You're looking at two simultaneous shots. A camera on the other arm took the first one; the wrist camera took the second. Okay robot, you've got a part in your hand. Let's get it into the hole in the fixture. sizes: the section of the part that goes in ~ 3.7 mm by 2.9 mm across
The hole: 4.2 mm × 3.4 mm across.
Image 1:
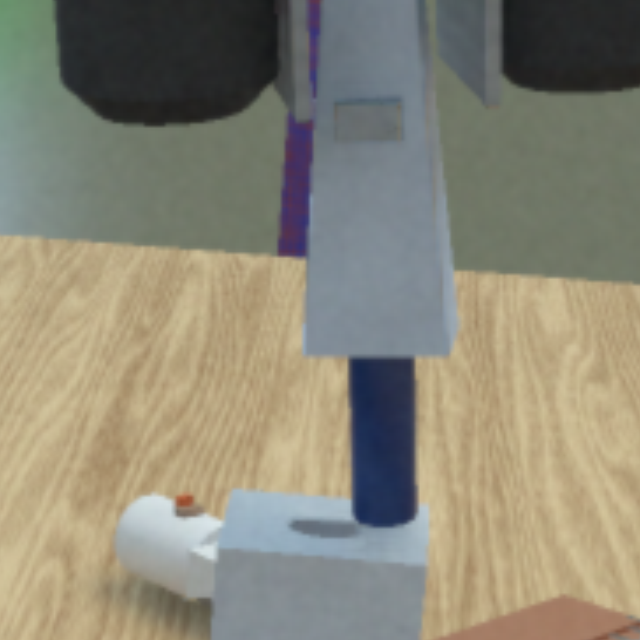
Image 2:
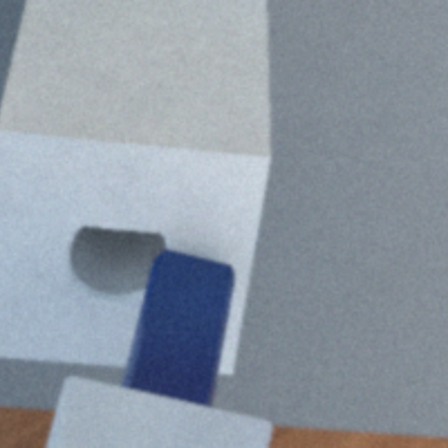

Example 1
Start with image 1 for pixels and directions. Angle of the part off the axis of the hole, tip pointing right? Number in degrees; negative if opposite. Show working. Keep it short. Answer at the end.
Tip at (385, 515)
20 mm back along its center line: (376, 157)
If it were straight, that would be at (418, 151)
The difference has a component of 40.9 px left
At about 19.03 px/mm, that's 40.9 / 19.03 = 2.1 mm
Its back end leans asin(2.1 / 20) = 6° that way, so its tip points right
Answer: 6
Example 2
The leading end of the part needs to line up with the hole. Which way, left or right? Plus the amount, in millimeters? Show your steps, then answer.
Tip at (385, 515), hole at (326, 525)
Gap along the axis ≈ 0.8 mm
Pushed straight in, it lands at (383, 530)
Its miss has a component of 57.7 px right
Scale that way ≈ 17.85 px/mm
Offset = 57.7 / 17.85 = 3.2 mm
Answer: Left, 3.2 mm
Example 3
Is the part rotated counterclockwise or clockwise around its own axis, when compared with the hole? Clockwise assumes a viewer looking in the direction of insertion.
Clockwise
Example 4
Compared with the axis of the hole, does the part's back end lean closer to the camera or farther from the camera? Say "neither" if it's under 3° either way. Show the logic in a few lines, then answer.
If it were straight, the part would be seen about 73° from end-on
It's seen about 69° from end-on
Its back end leans 73 - 69 = 4° closer to the camera, so its tip points farther from the camera
Answer: Closer
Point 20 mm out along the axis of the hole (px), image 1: (356, 163)
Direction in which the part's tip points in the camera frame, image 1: [0.05, 0.88, 0.47]
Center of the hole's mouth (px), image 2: (118, 257)
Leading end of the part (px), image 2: (193, 274)
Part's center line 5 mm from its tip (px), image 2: (175, 356)
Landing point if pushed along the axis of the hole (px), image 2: (193, 262)
